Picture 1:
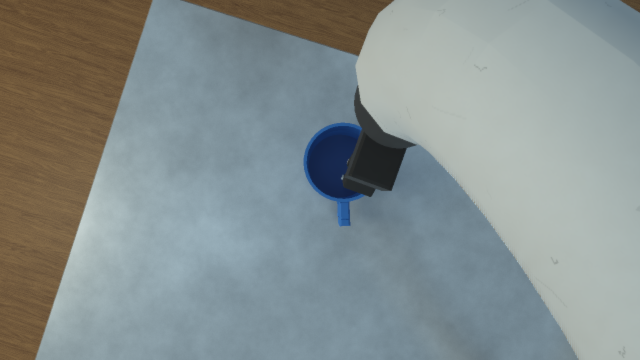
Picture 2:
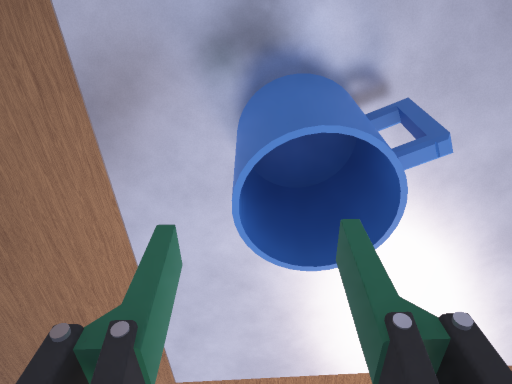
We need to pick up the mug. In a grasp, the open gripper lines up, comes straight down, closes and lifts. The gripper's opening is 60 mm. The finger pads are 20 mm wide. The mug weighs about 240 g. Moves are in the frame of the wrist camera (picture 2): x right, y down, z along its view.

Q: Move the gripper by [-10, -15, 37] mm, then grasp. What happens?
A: The fingers miss it, and close on air.

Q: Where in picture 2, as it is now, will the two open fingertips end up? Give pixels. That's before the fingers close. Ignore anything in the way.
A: [174, 203] and [298, 199]

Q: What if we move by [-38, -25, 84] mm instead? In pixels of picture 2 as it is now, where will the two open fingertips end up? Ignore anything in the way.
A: [146, 183] and [245, 181]

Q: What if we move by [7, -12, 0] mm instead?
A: [197, 214] and [356, 209]
